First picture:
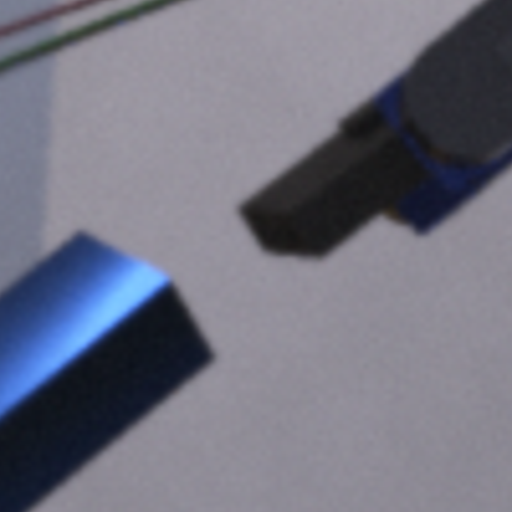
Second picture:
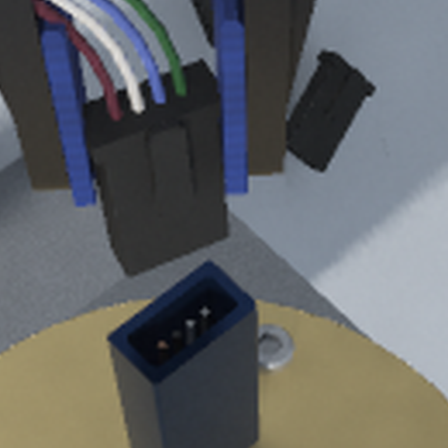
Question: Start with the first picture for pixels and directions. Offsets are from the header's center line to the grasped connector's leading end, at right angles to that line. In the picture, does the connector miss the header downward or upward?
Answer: It misses downward in the picture.
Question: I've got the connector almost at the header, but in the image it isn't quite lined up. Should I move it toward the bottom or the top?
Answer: top
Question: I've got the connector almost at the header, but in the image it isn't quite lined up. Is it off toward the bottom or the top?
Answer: bottom
